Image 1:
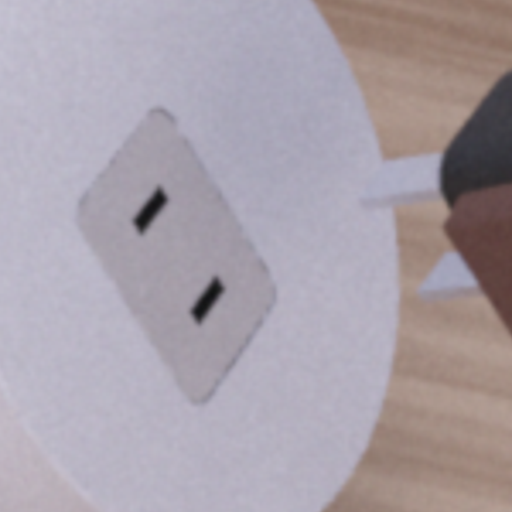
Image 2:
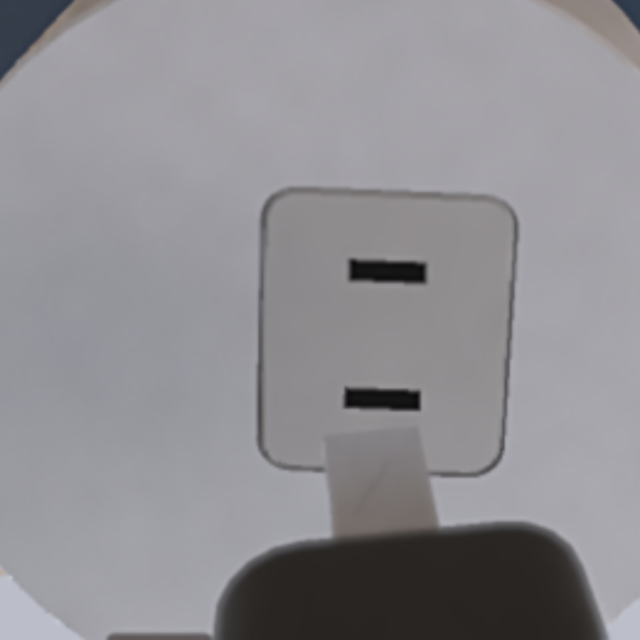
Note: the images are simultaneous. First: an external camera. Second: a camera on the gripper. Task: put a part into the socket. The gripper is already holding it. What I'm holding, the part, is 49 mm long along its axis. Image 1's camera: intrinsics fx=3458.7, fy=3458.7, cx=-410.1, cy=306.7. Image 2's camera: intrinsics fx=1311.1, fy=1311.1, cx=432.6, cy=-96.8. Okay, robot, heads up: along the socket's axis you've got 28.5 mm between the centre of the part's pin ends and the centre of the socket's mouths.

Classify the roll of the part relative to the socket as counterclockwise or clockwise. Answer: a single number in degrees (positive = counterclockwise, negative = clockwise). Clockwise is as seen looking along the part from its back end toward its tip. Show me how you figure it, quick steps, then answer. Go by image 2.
Across its tip, its midline runs from [325, 524] to [417, 515]
Matched to the socket, that would run from [325, 522] to [417, 517]
So it's rolled about 3° counterclockwise
So: +3
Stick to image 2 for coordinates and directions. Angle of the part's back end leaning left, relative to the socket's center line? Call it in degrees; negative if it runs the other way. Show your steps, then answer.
Tip at [371, 520]
10 mm back along its center line: [387, 631]
If it were straight, that would be at [364, 632]
The difference has a component of 23.4 px right
At about 16.49 px/mm, that's 23.4 / 16.49 = 1.4 mm
Its back end leans asin(1.4 / 10) = 8° that way, so its tip points left
So: -8
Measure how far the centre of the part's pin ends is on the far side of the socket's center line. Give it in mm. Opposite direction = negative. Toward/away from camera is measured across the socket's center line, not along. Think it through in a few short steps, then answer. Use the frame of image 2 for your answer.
Image 2: tip at [371, 520], socket at [384, 336]
Image 1: tip at [402, 232], socket at [179, 255]
Let g be the gap along the axis, d the offset away from image 2's camera, and s the offset to the right in image 2
s ≈ -0.1 mm
In image 2 it looks 11.9 mm out along the axis: 0.52 g + 0.86 d = 11.9
In image 1 it looks 23.1 mm out along the axis: 0.78 g - 0.29 d - 0.56 s = 23.1
Solving: g = 28.3 mm, d = -3.3 mm
So: -3.3
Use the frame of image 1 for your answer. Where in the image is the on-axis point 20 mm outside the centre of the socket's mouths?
[322, 222]
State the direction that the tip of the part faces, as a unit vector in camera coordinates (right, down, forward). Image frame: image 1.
[-0.56, 0.07, 0.83]
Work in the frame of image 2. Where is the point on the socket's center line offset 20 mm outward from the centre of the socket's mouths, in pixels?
[375, 481]
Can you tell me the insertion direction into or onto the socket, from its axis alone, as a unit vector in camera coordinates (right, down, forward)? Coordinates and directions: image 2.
[0.00, -0.22, 0.98]
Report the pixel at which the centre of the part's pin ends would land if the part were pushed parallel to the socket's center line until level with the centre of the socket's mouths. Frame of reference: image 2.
[386, 303]
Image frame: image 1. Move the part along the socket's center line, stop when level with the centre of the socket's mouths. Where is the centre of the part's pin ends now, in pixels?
[193, 278]
